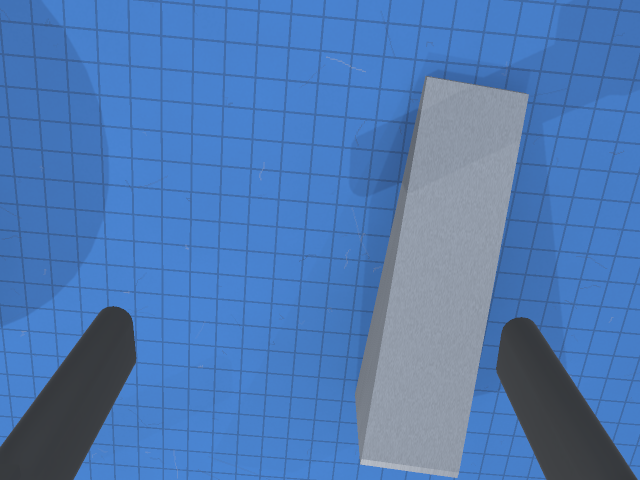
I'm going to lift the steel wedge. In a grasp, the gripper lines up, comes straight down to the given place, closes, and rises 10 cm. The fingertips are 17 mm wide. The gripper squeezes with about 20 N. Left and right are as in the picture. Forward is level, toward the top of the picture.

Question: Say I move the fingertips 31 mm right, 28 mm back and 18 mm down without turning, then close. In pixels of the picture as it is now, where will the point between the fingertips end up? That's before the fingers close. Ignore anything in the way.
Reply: [430, 400]

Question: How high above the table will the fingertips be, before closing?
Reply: 35 mm

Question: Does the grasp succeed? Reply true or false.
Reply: false
